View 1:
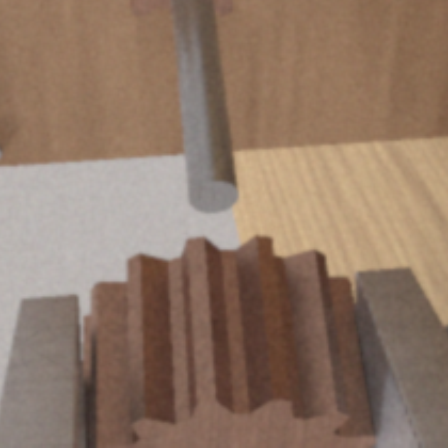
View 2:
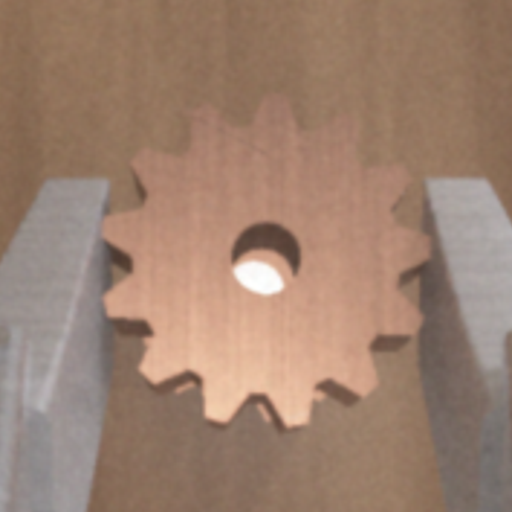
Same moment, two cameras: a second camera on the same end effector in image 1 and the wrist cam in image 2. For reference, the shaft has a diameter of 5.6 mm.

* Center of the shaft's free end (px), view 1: (213, 197)
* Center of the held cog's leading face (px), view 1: (219, 308)
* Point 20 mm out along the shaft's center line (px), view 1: (232, 364)
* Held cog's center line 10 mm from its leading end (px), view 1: (226, 404)
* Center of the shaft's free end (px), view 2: (253, 291)
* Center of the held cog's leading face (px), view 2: (261, 281)
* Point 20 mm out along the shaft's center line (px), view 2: (254, 281)
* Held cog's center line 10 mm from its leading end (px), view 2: (264, 266)
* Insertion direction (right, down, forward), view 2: [-0.01, 0.15, 0.99]
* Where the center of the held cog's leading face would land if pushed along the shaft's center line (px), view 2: (260, 287)
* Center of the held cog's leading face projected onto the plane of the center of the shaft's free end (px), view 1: (207, 199)
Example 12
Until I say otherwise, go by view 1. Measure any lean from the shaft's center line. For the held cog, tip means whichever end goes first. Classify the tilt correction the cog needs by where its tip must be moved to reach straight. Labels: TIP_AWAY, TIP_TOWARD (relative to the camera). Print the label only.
TIP_AWAY
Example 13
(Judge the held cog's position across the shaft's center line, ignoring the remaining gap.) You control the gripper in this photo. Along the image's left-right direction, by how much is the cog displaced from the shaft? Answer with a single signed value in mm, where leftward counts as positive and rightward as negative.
+0.7 mm
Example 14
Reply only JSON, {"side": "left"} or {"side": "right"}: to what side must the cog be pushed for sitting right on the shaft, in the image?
{"side": "right"}
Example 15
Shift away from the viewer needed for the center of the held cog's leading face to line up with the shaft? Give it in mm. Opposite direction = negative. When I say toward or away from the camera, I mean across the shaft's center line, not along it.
-0.3
